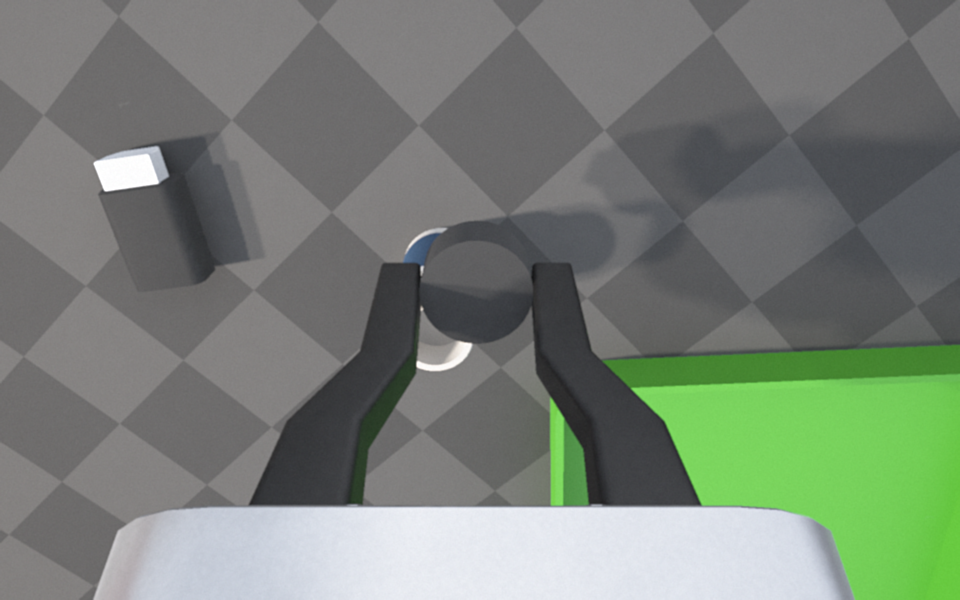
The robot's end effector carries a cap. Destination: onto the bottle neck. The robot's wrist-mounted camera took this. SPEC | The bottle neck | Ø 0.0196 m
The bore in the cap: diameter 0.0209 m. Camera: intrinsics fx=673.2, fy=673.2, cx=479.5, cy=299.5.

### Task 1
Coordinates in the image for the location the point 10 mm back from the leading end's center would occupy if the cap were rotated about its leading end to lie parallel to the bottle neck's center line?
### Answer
(476, 288)
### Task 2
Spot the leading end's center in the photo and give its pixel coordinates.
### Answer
(476, 270)
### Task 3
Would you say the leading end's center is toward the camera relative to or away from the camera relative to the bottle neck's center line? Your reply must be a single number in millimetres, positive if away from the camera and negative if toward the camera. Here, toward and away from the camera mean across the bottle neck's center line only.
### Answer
-20.6
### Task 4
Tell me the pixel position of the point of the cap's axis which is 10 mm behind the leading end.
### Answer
(476, 288)
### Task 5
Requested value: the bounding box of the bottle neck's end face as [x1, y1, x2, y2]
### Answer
[394, 302, 473, 371]
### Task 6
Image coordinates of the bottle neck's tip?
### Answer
(434, 337)
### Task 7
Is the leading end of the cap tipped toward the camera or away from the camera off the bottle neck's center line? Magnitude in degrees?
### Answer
0°
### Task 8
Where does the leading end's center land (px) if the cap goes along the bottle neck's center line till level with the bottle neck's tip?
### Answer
(476, 263)
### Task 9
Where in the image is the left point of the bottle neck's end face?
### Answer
(394, 334)
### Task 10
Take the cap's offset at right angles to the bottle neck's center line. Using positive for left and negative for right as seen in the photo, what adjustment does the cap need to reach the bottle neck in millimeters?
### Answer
+8.8 mm
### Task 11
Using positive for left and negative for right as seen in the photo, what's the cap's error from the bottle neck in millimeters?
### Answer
-8.8 mm
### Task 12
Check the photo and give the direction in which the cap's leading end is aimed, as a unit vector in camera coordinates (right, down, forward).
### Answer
[0.00, -0.43, 0.90]
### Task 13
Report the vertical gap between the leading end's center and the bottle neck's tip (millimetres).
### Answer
4.0 mm
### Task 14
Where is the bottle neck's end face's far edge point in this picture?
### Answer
(431, 371)
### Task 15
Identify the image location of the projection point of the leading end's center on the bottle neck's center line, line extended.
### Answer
(433, 345)
